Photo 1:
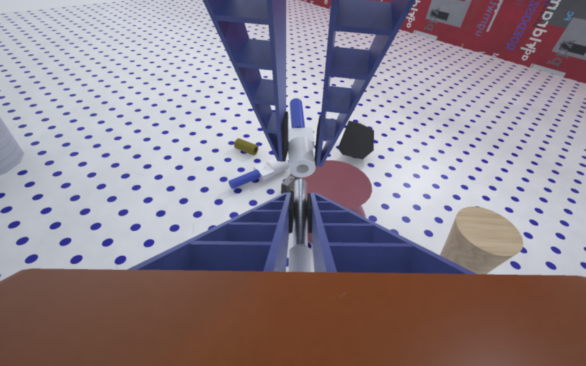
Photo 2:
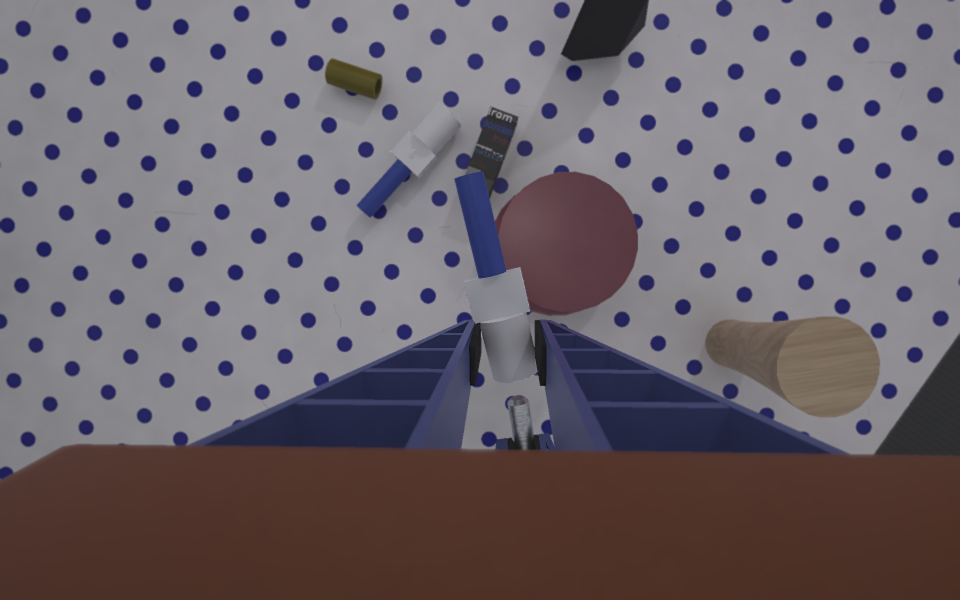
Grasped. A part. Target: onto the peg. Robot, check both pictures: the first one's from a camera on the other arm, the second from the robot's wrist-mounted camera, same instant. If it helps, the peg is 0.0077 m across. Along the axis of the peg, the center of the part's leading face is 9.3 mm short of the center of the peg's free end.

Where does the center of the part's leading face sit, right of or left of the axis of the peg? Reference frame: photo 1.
right
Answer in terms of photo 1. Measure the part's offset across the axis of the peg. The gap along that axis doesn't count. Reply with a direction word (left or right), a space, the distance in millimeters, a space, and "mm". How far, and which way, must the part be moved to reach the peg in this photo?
left 1.0 mm
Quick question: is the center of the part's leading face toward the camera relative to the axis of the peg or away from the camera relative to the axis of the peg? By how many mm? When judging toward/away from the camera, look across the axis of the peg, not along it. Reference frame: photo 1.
toward, 0.8 mm
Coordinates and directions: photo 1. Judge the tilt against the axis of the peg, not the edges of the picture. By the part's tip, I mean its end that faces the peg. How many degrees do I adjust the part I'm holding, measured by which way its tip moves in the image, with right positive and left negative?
-4°
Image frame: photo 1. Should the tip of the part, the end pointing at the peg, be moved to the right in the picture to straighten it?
No
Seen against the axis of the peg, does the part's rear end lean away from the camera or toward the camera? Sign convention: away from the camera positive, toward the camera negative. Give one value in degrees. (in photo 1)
1
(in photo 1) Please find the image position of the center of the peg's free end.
[300, 181]
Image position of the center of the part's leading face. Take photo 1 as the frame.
[302, 169]
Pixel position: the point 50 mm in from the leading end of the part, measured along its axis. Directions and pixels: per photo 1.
[297, 119]
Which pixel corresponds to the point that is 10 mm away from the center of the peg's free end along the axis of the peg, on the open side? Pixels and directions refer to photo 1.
[300, 169]
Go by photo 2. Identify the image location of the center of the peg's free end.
[517, 397]
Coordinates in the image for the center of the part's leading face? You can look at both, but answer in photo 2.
[516, 373]
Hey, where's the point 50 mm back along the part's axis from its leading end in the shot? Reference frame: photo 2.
[482, 235]
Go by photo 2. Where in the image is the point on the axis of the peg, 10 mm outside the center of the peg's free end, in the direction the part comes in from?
[513, 371]
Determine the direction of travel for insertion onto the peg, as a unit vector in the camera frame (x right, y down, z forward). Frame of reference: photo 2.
[0.16, 0.97, 0.18]
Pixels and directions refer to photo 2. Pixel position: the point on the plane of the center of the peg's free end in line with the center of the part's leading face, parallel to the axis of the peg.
[520, 398]
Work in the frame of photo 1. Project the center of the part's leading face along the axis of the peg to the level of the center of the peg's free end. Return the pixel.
[302, 180]
